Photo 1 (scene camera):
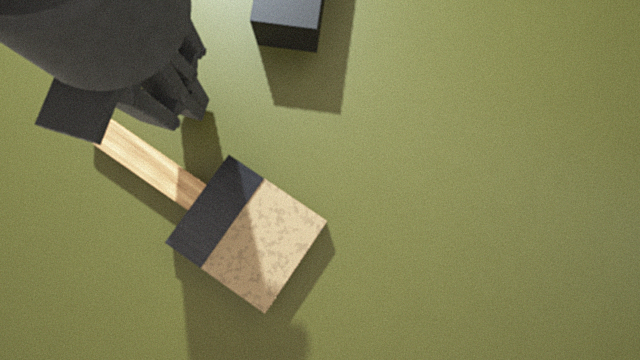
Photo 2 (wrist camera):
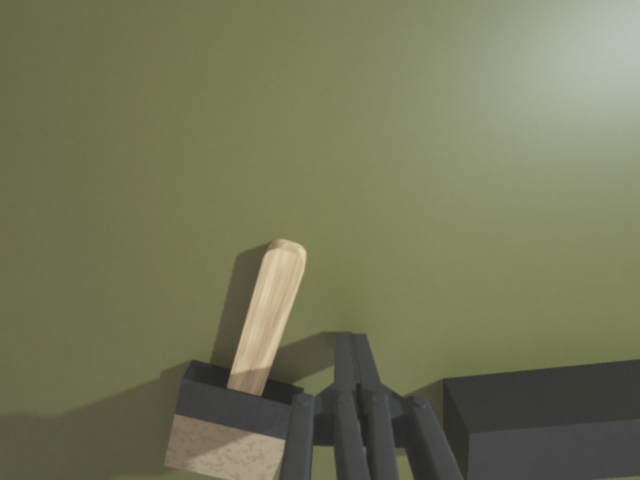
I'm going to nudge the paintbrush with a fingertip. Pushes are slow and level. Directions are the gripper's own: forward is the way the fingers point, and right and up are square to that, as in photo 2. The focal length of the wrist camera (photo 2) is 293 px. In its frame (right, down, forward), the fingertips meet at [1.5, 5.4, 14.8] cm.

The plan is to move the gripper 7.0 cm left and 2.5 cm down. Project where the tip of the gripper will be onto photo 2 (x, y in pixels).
[216, 382]

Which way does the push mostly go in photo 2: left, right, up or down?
left

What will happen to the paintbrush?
It slides, and turns counterclockwise by about 25° (seen from above).
